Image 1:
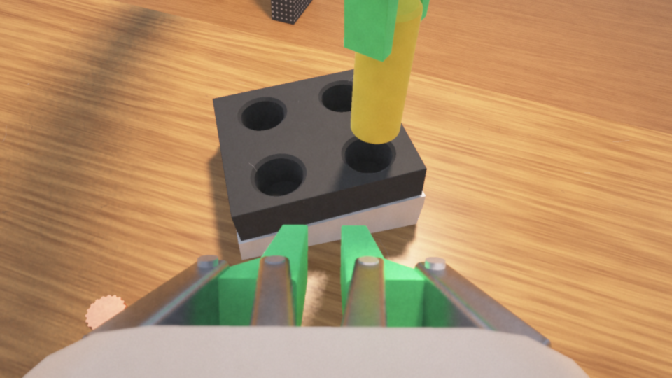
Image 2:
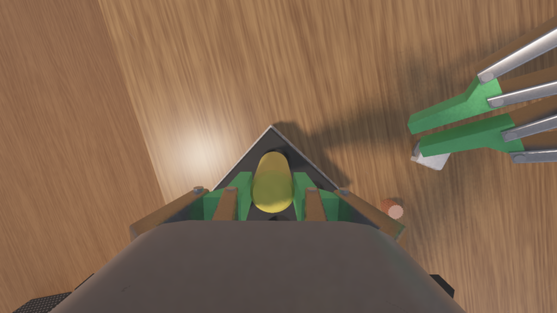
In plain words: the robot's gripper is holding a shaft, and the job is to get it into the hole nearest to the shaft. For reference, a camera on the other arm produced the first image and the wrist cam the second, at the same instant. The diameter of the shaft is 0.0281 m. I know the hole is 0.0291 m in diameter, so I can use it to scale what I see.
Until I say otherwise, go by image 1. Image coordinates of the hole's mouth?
(368, 152)

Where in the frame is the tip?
(374, 128)

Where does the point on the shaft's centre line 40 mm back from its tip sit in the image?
(382, 69)

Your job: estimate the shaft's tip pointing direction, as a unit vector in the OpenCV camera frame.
[-0.02, 0.61, 0.79]

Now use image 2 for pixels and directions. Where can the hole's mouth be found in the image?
(276, 162)

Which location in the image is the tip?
(273, 165)

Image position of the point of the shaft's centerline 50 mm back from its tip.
(272, 180)

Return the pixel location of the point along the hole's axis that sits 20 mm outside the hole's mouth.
(277, 167)

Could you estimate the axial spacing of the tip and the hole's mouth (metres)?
0.0183 m

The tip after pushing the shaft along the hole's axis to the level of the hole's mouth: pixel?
(273, 160)

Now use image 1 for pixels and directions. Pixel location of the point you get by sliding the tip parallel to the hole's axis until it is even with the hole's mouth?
(373, 150)

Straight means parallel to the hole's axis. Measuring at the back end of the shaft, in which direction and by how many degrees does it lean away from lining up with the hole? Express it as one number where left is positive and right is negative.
-3°

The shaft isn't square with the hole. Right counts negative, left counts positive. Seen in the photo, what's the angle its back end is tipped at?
-3°

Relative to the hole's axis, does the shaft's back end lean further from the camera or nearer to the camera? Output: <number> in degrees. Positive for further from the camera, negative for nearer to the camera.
0

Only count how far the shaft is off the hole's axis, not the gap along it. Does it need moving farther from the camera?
No.

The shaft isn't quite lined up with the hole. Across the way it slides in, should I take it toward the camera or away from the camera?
toward
